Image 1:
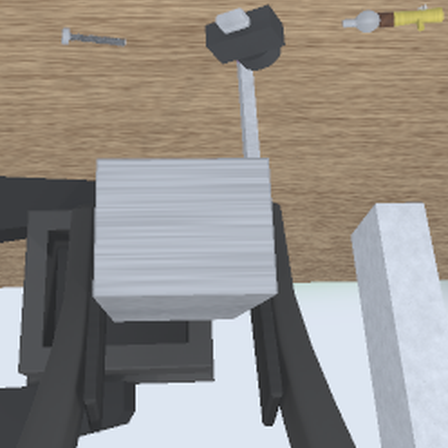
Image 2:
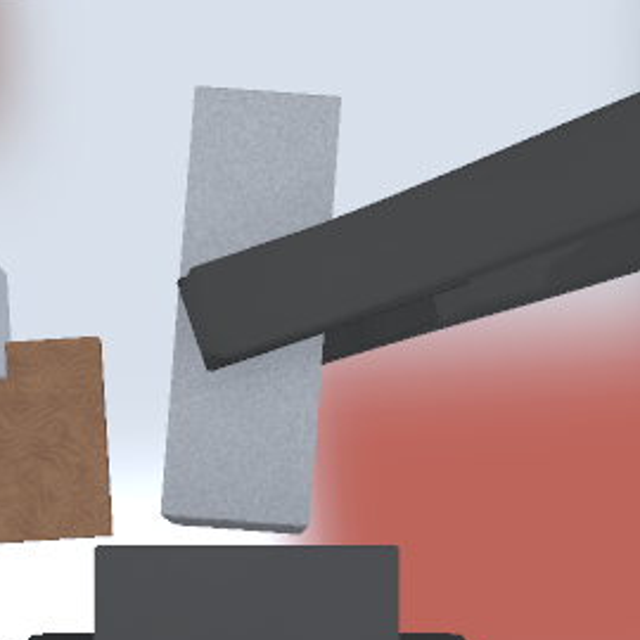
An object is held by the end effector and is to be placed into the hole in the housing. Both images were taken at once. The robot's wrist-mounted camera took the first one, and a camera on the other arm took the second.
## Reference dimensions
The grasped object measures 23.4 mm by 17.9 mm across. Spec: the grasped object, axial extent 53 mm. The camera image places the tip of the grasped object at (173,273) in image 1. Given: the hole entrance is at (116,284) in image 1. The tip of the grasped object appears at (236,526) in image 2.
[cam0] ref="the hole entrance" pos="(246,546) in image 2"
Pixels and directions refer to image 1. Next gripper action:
Swing the object's back end 4° up in the image, pivoting on its tip. Move the object 0.011 m left. Then slide it straight in.

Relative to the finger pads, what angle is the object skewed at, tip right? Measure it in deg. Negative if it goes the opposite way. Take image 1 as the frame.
-1
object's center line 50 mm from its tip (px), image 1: (183,228)
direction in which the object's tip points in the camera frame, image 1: [-0.05, 0.35, 0.94]
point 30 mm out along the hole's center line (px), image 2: (246,297)
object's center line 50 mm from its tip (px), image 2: (265,145)
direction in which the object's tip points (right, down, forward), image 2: [-0.08, 1.00, -0.05]
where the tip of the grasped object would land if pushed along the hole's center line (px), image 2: (236,547)
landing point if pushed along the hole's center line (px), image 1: (173,276)

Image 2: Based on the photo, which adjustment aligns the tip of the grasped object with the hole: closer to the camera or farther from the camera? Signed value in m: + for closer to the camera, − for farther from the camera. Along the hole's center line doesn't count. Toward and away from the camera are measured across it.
0.012

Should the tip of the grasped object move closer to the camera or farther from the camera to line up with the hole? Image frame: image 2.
closer
